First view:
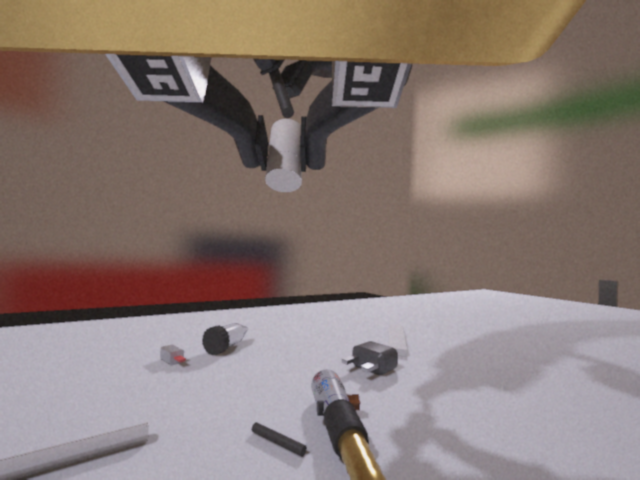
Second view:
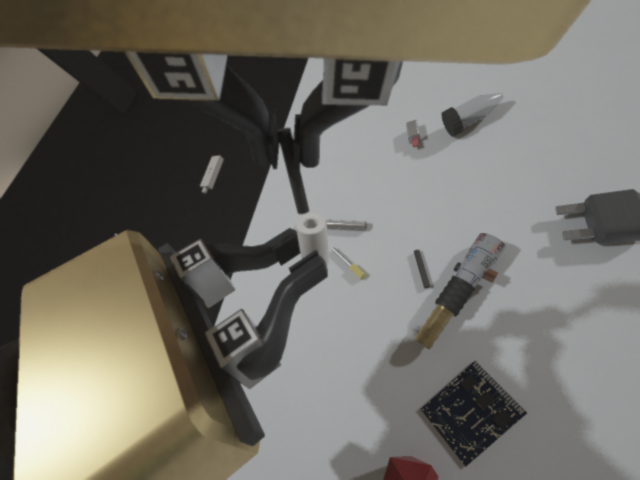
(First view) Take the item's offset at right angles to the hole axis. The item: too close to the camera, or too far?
Too close
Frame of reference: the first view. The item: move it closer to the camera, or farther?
Farther
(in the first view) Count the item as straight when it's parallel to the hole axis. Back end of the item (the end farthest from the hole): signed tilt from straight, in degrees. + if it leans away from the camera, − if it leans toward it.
5°
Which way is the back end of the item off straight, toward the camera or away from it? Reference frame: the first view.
Away from the camera, by 5°.
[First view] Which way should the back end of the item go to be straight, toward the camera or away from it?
Toward the camera, by 5°.
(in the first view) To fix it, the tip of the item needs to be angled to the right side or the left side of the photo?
It needs to be angled to the left side.
